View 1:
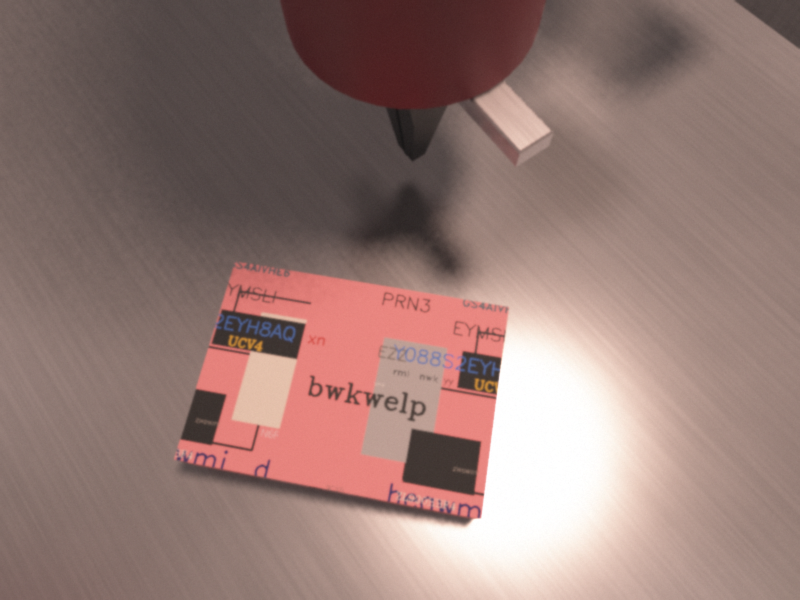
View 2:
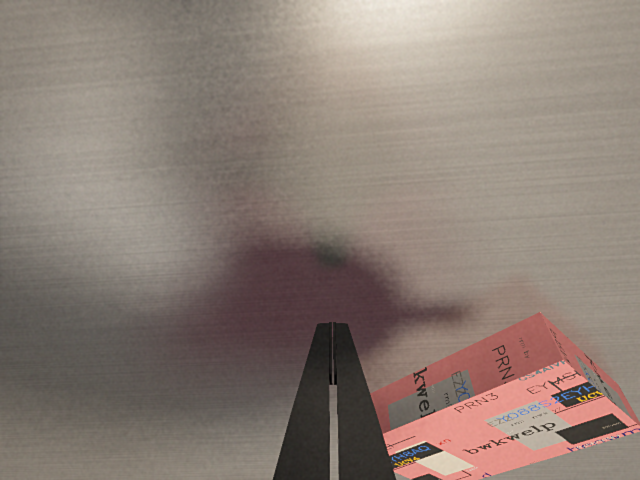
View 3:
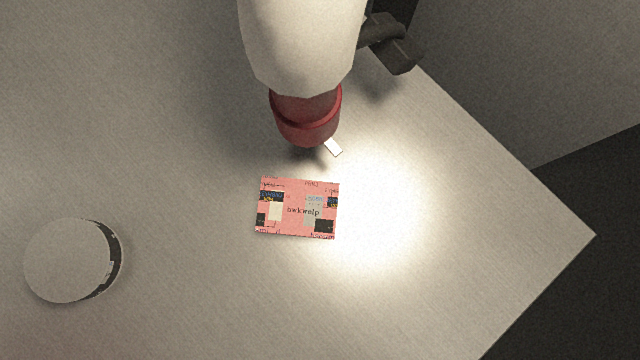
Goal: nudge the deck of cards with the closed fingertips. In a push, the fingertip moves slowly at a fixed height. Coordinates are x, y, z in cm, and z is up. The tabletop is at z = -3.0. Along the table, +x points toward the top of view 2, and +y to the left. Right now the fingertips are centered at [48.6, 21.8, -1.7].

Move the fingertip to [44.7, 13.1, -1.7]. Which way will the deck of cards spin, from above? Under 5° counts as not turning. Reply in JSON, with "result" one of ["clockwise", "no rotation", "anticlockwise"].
{"result": "clockwise"}
